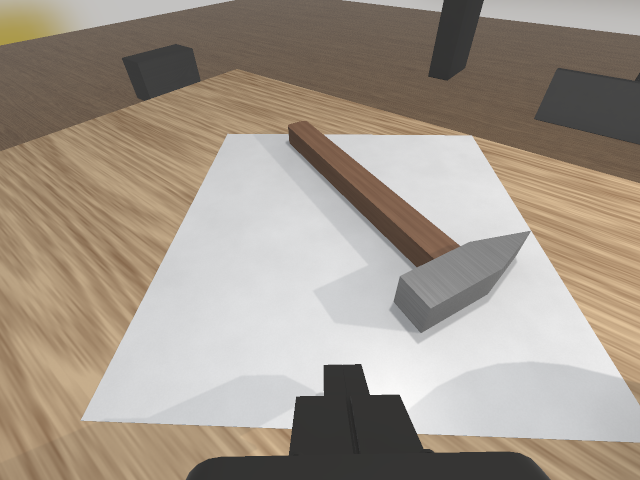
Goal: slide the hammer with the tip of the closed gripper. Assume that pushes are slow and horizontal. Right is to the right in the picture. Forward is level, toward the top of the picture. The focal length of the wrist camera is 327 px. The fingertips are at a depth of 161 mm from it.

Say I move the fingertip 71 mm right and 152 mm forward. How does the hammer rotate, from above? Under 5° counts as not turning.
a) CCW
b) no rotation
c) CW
c
